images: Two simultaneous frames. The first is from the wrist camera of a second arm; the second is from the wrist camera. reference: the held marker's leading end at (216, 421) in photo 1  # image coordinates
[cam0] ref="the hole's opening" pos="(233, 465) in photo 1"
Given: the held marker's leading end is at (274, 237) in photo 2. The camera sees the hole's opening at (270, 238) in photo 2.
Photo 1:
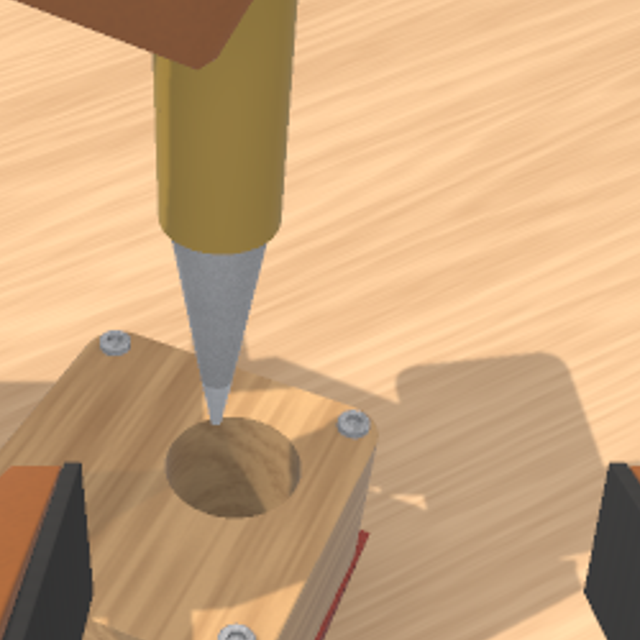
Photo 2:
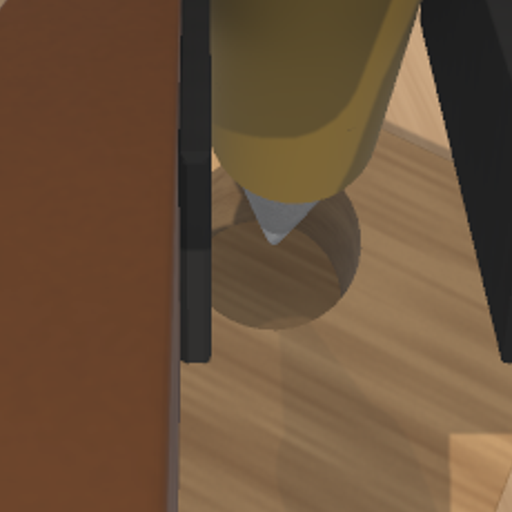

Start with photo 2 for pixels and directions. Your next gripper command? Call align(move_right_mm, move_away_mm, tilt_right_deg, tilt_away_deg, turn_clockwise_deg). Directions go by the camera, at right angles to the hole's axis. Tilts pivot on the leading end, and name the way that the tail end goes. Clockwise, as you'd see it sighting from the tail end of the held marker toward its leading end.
align(-0.5, 3.4, 0, 0, 0)
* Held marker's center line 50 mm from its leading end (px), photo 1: (220, 167)
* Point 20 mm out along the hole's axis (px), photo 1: (236, 386)
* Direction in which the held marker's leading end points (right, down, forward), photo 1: [-0.04, 0.62, 0.78]
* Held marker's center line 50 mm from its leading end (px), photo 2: (297, 91)
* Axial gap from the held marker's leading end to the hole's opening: 11.5 mm
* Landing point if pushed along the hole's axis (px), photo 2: (270, 262)
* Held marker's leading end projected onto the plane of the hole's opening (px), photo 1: (214, 465)
